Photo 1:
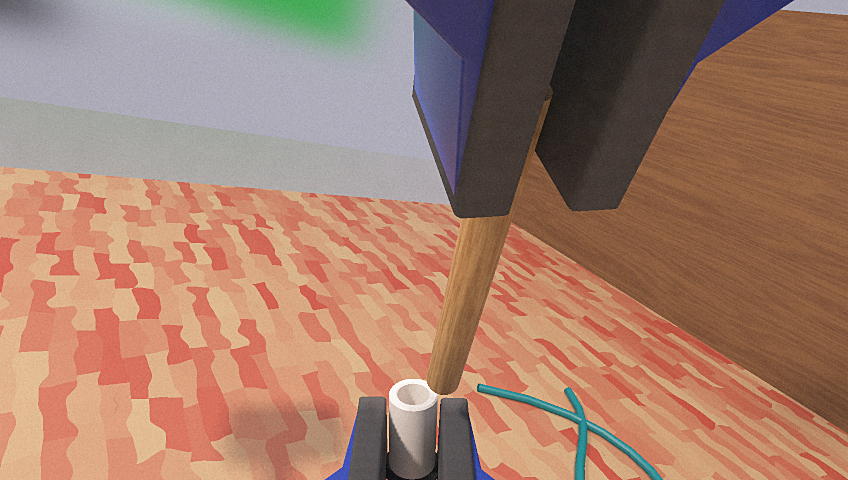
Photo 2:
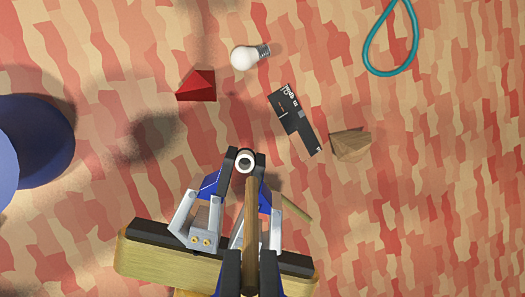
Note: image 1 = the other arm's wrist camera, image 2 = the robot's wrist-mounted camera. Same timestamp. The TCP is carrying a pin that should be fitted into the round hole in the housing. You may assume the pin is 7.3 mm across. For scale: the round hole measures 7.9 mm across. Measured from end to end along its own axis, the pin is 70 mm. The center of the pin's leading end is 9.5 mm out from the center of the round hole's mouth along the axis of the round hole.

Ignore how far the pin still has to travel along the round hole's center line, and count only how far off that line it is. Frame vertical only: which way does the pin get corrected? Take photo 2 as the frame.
Toward the top
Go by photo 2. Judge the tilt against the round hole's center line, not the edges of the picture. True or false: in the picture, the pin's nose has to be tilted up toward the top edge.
False
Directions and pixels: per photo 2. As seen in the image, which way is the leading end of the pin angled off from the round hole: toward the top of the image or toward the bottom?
top
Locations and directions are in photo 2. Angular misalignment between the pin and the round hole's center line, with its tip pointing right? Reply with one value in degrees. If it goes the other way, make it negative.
1
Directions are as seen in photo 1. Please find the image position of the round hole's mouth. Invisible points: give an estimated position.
(413, 393)
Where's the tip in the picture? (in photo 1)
(442, 379)
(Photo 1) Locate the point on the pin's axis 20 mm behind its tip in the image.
(457, 327)
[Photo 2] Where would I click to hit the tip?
(252, 181)
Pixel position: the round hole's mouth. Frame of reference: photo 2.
(244, 163)
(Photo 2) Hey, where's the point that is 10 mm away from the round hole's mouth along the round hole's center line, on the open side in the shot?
(244, 166)
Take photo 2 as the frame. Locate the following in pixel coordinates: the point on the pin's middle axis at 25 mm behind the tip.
(251, 210)
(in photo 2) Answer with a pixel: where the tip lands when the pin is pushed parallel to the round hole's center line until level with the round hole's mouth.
(252, 177)
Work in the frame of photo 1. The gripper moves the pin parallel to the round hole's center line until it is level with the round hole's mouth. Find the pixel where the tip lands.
(441, 414)
